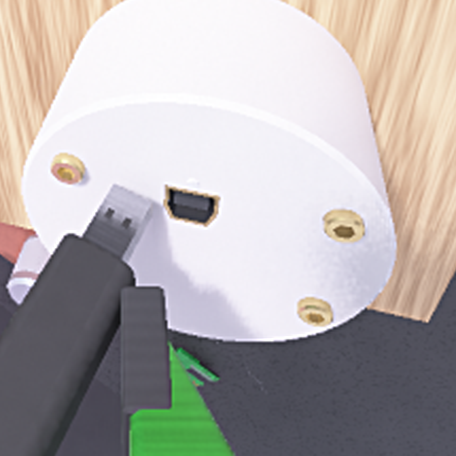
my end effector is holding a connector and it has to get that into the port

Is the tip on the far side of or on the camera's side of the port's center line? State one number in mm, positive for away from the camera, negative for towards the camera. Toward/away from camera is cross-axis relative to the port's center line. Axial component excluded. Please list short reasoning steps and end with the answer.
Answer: Tip at x=134, y=202, port at x=190, y=206
Gap along the axis ≈ 1.3 mm
Pushed straight in, it lands at x=135, y=196
Its miss has a component of 3.7 px away from the camera
Scale that way ≈ 3.42 px/mm
Offset = 3.7 / 3.42 = 1.1 mm
Answer: 1.1
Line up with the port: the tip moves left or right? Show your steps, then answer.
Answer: Tip at x=134, y=202, port at x=190, y=206
Gap along the axis ≈ 1.3 mm
Pushed straight in, it lands at x=135, y=196
Its miss has a component of 56.3 px left
Scale that way ≈ 5.42 px/mm
Offset = 56.3 / 5.42 = 10.4 mm
Answer: right
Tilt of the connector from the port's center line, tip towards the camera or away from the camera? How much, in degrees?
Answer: towards, 9 degrees
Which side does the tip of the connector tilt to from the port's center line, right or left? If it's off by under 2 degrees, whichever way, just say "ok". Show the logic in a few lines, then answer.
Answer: Tip at x=134, y=202
30 mm back along its center line: x=39, y=369
If it were straight, that would be at x=90, y=383
The difference has a component of 55.5 px left
At about 6.86 px/mm, that's 55.5 / 6.86 = 8.1 mm
Its back end leans asin(8.1 / 30) = 16° that way, so its tip points right
Answer: right
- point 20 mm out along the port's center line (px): x=175, y=318
